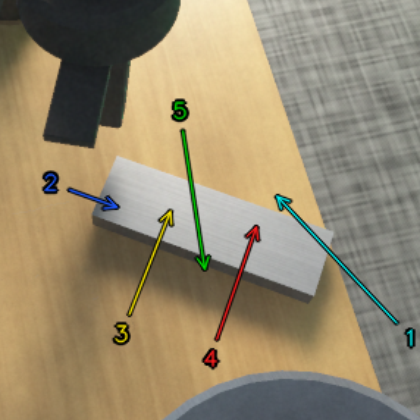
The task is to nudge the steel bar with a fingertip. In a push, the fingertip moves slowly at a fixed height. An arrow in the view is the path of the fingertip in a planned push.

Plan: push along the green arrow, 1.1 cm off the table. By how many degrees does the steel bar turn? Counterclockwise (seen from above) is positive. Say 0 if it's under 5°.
29
